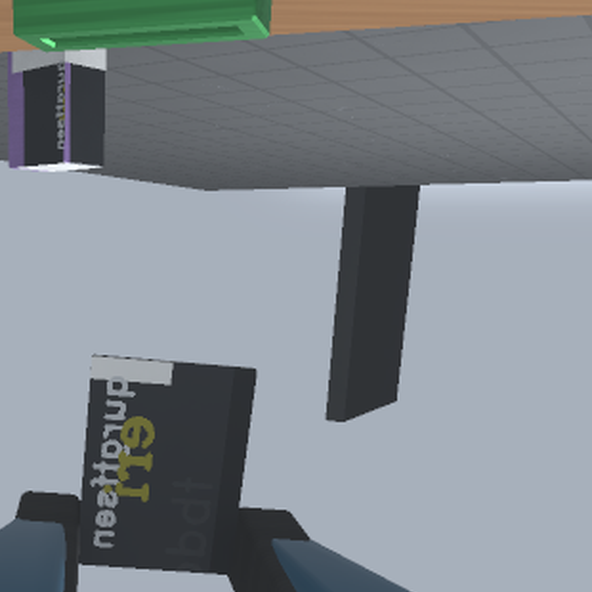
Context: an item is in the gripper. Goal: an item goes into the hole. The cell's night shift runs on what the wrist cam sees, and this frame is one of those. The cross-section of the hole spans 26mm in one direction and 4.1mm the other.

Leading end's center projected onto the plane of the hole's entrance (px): (187, 39)

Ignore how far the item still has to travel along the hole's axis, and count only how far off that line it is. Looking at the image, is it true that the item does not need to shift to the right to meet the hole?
Yes

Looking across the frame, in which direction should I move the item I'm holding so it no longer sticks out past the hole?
To the left.
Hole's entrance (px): (140, 37)
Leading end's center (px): (174, 361)

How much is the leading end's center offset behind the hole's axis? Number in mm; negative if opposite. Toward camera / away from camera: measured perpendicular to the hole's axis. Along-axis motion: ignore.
+1

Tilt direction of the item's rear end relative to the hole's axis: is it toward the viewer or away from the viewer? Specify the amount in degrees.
0°
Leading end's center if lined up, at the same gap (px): (132, 361)
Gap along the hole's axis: 42 mm

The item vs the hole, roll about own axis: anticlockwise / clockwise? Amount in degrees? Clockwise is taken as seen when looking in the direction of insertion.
Clockwise, 22°
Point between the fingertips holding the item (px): (154, 537)
